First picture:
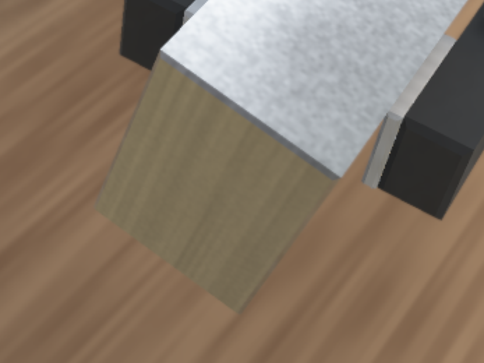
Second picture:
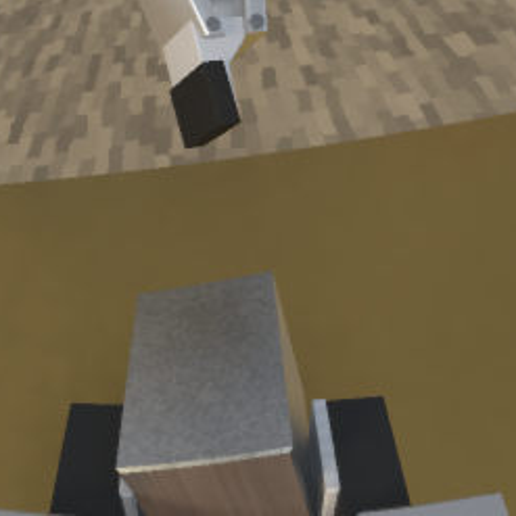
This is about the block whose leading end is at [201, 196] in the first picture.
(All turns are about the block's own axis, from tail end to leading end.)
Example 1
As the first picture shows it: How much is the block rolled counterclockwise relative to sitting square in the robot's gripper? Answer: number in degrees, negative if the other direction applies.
-12
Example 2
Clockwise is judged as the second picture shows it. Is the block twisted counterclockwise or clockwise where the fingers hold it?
counterclockwise
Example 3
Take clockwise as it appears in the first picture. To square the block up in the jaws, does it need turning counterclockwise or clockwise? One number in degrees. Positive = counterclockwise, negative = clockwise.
12
